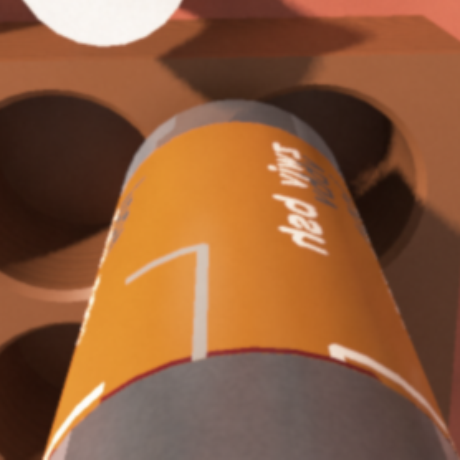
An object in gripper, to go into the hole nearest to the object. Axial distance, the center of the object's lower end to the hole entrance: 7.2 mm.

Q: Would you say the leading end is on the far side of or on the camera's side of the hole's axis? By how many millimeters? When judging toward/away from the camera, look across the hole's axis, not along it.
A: camera's side, 5.3 mm
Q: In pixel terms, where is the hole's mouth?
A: [313, 193]
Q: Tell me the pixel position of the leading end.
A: [233, 201]
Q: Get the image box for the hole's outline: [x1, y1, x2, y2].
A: [207, 92, 418, 287]
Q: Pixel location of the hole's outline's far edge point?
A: [328, 286]
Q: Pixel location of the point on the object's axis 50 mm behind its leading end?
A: [241, 336]
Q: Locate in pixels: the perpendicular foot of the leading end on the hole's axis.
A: [317, 207]
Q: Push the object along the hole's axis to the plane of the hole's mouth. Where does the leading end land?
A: [233, 187]
